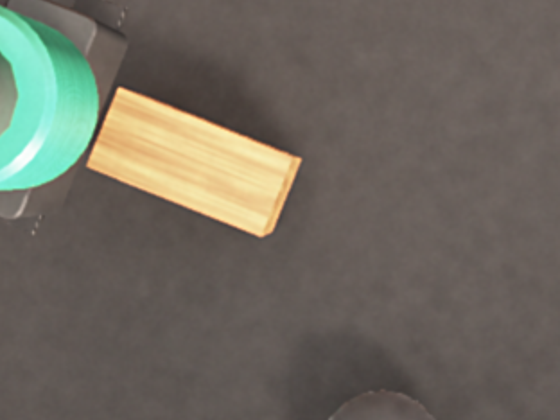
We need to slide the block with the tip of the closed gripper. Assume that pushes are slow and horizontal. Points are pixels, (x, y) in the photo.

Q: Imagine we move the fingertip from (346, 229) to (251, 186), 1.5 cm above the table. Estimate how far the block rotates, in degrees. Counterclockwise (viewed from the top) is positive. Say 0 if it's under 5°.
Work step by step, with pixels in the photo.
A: In the photo, it goes mostly left.
The center of mass is at (198, 162).
The push's line passes through the center of mass.
Pushing left, through the center of mass, slides it with almost no turn.
Answer: 0
